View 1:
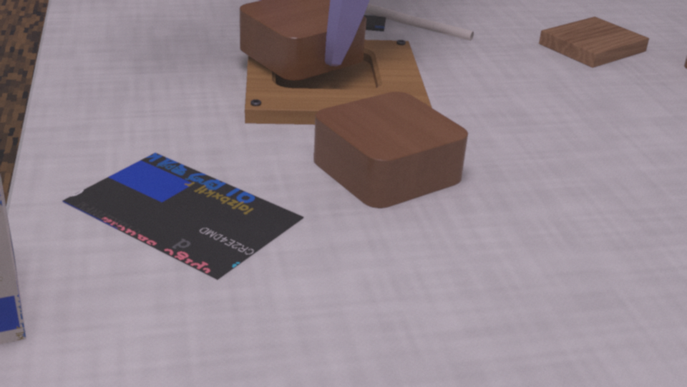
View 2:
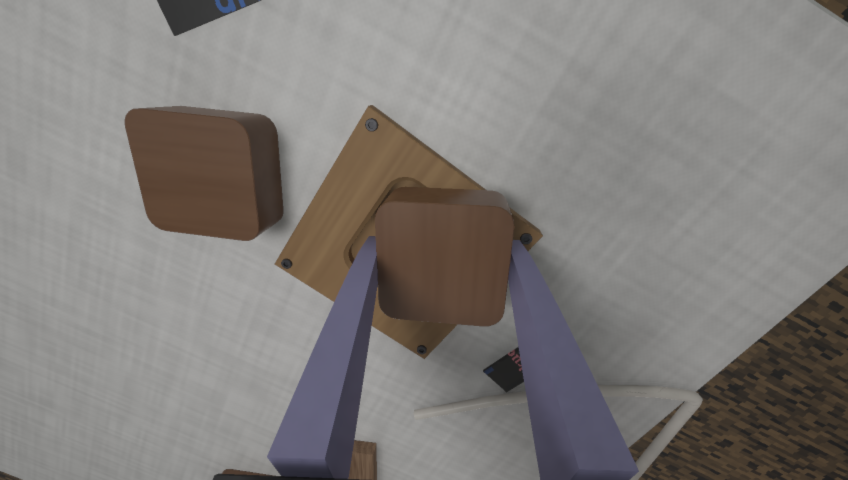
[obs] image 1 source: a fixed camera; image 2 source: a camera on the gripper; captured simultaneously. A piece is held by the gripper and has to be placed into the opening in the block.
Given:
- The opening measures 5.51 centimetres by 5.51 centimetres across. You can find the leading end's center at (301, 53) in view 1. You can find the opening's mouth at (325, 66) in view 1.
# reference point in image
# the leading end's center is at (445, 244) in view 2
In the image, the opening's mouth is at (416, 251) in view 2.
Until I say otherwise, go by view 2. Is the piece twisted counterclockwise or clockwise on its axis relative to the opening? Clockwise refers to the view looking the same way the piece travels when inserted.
Counterclockwise

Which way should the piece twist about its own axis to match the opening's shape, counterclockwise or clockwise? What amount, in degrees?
Clockwise, 35°

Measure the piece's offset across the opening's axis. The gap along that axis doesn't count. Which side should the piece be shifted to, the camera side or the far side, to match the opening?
The far side, 8.6 mm.

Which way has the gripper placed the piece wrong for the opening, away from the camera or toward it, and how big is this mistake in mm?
Toward the camera, 8.6 mm.

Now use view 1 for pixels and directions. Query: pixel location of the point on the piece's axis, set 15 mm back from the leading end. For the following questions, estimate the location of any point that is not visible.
(302, 28)

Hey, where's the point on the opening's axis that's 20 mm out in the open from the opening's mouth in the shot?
(327, 32)

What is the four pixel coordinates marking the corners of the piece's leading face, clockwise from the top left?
(234, 46), (311, 27), (369, 60), (290, 83)

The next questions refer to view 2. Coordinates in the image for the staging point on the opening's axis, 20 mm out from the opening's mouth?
(410, 271)

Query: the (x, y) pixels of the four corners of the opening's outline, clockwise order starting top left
(401, 173), (497, 242), (429, 318), (341, 260)

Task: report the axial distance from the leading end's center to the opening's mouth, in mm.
3.8 mm

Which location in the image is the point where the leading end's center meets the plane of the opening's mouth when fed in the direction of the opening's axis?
(445, 241)

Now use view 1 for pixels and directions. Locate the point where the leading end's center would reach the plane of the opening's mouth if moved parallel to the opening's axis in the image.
(301, 60)
